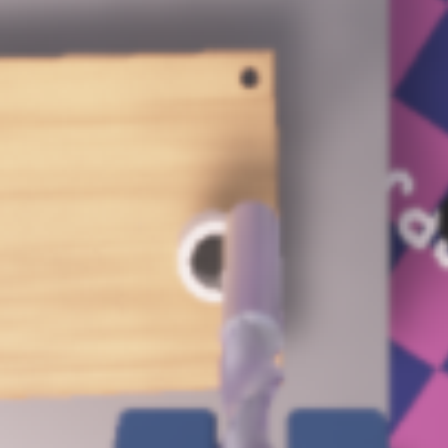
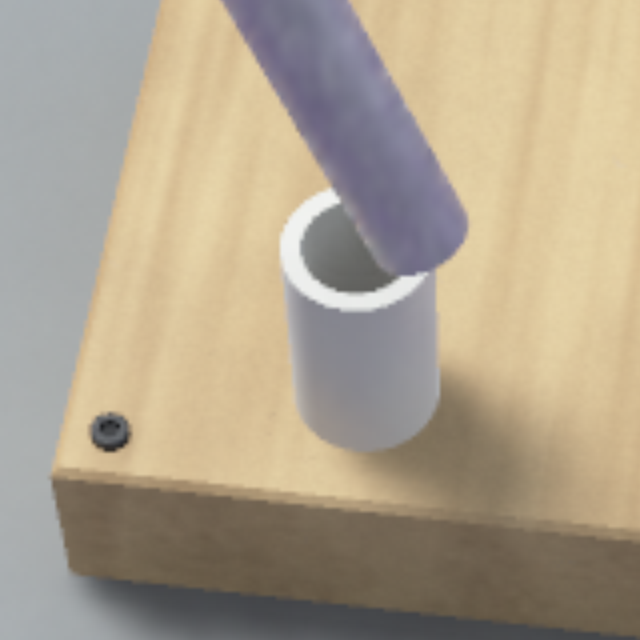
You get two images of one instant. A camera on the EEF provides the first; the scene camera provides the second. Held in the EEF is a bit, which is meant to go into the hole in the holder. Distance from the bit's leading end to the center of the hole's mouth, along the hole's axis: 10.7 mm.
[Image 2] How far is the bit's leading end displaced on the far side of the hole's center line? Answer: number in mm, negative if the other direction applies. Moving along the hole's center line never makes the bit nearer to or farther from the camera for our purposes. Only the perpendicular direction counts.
-7.5
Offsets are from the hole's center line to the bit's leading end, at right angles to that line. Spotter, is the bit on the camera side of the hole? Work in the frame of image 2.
Yes
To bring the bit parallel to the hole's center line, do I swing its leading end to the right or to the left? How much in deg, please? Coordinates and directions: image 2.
left, 20 degrees
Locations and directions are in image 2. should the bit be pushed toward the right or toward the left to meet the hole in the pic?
toward the left
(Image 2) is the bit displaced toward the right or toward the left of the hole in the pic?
toward the right
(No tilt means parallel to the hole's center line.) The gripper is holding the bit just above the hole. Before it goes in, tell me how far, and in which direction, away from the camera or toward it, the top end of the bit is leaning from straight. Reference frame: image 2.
9 degrees, away from the camera
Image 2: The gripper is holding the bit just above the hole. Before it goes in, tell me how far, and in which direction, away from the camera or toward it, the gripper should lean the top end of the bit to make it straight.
9 degrees, toward the camera
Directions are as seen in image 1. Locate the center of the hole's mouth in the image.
(218, 262)
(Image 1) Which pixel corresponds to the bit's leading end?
(251, 224)
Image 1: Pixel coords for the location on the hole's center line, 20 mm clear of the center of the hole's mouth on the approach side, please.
(224, 275)
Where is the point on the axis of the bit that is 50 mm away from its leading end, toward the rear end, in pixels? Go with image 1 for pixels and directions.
(251, 372)
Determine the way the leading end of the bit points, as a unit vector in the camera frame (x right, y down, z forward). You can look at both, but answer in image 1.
[0.00, -0.63, 0.78]
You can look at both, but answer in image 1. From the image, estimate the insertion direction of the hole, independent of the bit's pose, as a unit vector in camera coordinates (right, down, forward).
[-0.08, -0.30, 0.95]
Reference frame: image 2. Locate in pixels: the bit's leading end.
(424, 242)
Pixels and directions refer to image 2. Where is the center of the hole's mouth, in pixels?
(357, 246)
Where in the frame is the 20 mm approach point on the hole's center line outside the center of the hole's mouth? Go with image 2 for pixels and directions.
(349, 128)
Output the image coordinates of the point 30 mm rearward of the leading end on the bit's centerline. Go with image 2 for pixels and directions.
(305, 34)
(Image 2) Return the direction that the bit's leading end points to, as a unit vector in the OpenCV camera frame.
[0.32, 0.60, 0.73]
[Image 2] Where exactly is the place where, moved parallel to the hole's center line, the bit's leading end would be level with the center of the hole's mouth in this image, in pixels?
(427, 303)
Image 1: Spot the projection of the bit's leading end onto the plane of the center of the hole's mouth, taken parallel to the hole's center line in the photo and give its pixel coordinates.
(247, 219)
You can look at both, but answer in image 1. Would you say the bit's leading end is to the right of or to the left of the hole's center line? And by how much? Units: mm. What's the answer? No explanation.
right, 5.8 mm
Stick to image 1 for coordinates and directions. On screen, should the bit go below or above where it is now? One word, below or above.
below
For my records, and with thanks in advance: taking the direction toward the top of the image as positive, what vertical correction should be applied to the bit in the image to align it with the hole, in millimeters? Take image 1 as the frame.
-8.2 mm
